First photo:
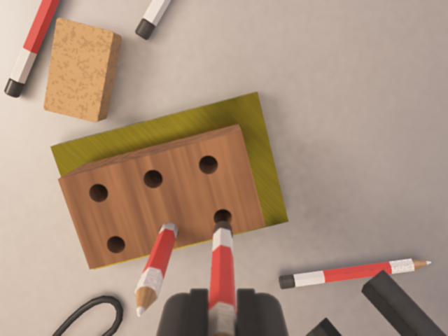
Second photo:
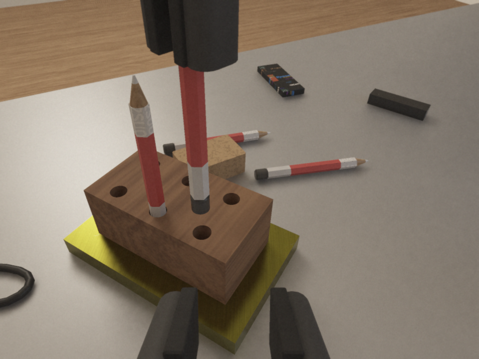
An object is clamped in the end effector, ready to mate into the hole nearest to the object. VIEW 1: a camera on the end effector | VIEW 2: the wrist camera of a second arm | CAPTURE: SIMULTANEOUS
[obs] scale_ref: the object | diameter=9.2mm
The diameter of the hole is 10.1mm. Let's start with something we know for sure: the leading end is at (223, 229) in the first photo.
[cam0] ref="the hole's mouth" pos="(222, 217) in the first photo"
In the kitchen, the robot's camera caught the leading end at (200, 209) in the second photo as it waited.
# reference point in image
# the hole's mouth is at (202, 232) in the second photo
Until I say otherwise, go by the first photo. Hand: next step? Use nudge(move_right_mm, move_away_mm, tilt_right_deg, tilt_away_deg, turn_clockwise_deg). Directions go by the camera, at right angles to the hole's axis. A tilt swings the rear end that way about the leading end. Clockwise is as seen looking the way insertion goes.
nudge(0.0, 0.2, 0, 0, 0)
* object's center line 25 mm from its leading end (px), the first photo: (222, 249)
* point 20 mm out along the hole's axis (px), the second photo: (200, 205)
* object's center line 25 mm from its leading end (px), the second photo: (198, 170)
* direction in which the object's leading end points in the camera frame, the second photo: [-0.02, 0.75, 0.66]
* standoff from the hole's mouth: 17.5 mm
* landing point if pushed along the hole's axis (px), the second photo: (202, 232)
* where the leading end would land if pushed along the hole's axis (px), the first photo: (222, 217)
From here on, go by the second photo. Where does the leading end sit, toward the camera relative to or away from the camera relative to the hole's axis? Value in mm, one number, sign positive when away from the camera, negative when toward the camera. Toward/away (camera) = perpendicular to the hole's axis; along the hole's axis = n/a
+0.1
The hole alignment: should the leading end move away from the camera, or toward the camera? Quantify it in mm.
0.1 mm toward
